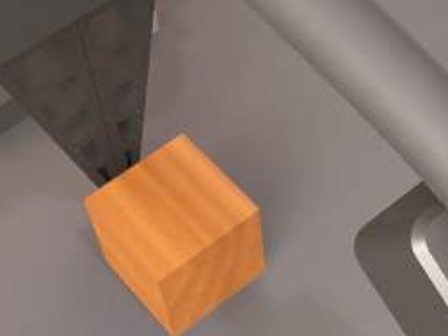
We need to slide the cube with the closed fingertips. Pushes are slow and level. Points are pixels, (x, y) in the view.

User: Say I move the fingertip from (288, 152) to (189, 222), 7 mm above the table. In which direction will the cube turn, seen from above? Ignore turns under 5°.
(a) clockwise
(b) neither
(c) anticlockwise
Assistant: c

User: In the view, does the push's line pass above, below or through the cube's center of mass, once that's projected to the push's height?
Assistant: Above it

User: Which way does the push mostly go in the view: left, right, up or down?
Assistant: left
